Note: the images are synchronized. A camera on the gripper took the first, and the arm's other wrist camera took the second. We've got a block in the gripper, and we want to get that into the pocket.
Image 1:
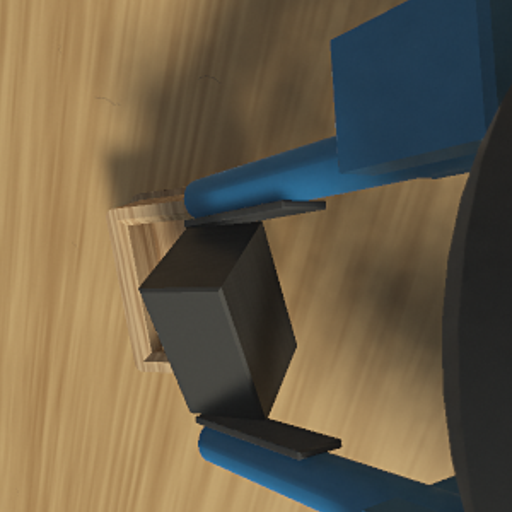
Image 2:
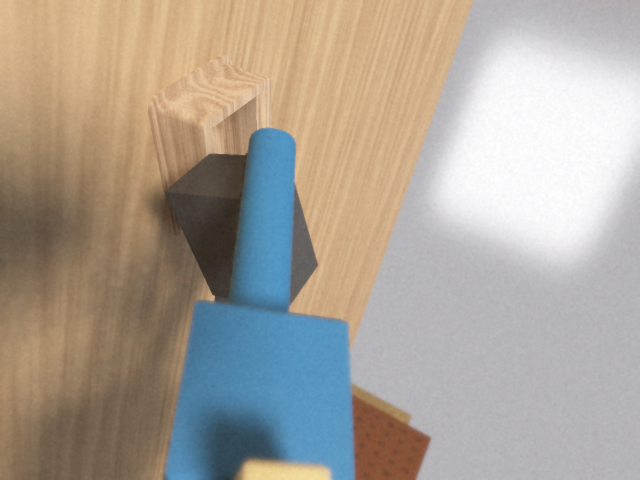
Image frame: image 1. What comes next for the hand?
Swing the block's back end 18.6 degrees up in the image, pivoting on its leading end. Move the block 23.7 mm left and 7.0 mm down in the image. Then guide it straight in.
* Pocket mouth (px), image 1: [169, 291]
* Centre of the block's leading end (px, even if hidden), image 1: [244, 286]
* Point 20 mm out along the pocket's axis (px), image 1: [130, 315]
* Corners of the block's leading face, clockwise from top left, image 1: [191, 227], [261, 222], [295, 341], [230, 339]
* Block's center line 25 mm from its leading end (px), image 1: [204, 354]
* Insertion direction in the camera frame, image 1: [0.45, -0.24, 0.86]
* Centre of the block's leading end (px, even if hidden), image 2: [209, 226]
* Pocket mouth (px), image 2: [243, 167]
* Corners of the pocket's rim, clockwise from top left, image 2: [217, 131], [261, 98], [263, 195], [226, 231]
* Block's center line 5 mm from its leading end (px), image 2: [223, 228]
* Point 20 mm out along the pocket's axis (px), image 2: [298, 190]
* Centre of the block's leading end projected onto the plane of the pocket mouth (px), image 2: [192, 218]
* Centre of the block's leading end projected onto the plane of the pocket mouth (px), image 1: [252, 279]
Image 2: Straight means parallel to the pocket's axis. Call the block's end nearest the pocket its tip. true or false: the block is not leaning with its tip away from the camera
false
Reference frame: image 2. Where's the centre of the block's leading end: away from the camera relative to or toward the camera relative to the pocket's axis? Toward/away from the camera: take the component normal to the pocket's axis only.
Toward
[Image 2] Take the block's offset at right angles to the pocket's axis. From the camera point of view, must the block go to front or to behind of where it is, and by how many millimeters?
To behind, 14.8 mm
